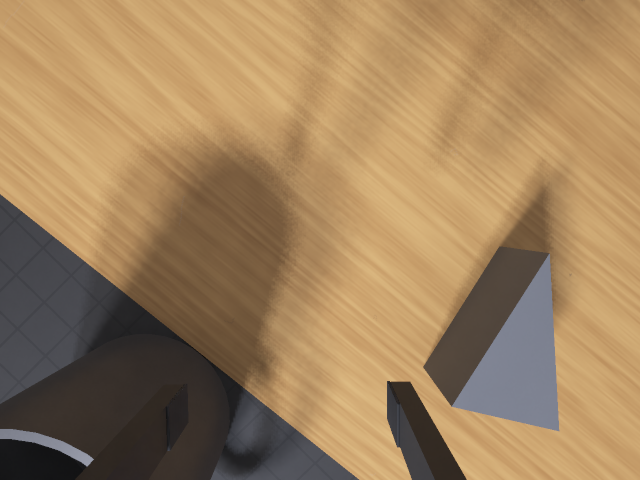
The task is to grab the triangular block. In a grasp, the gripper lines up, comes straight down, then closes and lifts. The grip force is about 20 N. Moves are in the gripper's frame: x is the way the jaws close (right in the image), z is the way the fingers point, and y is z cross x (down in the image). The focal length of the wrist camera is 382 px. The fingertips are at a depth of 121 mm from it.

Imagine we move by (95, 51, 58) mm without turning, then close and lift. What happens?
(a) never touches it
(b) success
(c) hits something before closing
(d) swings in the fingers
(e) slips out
a

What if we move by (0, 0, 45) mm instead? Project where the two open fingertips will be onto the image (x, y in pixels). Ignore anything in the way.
(223, 353) and (368, 352)

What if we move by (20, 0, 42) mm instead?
(268, 355) and (416, 353)

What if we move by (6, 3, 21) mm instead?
(224, 383) and (393, 381)

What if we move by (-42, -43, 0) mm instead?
(48, 268) and (252, 265)

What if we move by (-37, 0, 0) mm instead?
(70, 405) and (269, 403)

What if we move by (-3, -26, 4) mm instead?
(180, 319) and (374, 317)

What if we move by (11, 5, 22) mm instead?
(236, 388) and (404, 386)
